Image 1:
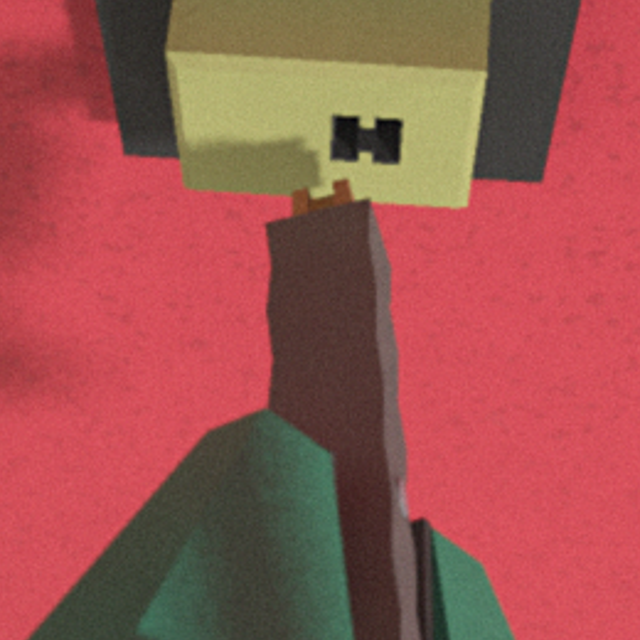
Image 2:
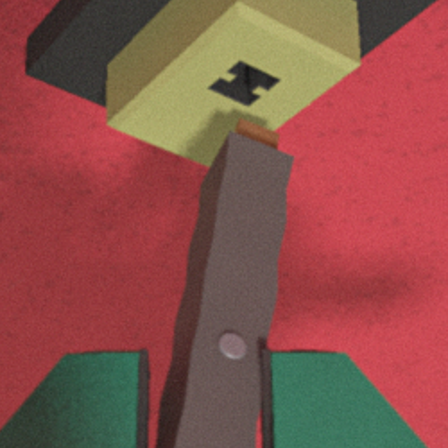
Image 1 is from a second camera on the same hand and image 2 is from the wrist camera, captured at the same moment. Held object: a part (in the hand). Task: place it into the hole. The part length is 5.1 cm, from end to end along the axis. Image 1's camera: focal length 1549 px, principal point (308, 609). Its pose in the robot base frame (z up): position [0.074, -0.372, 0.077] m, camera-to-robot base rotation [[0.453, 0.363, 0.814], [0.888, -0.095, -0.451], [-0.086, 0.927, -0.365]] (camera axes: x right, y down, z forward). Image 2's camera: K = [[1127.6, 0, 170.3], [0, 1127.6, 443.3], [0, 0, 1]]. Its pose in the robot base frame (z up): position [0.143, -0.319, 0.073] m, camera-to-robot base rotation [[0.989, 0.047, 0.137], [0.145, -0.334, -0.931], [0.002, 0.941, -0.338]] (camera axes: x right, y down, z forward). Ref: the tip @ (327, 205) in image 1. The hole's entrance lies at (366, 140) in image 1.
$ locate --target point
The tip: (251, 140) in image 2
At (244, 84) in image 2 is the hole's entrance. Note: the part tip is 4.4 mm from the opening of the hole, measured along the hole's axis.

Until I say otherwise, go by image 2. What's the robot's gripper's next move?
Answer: Swing the part's rear end 7.3° right and 14.5° away from the camera, pivoting on its tip. Roll it 15.8° clockwise, as seen from its rear end. Shift the part 1 mm left and 4 mm toward the camera. Then guide it straight in.
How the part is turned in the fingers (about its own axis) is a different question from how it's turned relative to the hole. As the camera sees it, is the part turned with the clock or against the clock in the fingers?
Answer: with
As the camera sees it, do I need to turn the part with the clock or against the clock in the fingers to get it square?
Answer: against
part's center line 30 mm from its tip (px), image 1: (340, 474)
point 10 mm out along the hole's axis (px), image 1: (357, 241)
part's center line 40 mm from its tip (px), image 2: (206, 425)
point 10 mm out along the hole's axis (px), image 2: (246, 160)
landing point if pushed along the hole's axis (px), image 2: (250, 107)
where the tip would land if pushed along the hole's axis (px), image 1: (331, 162)
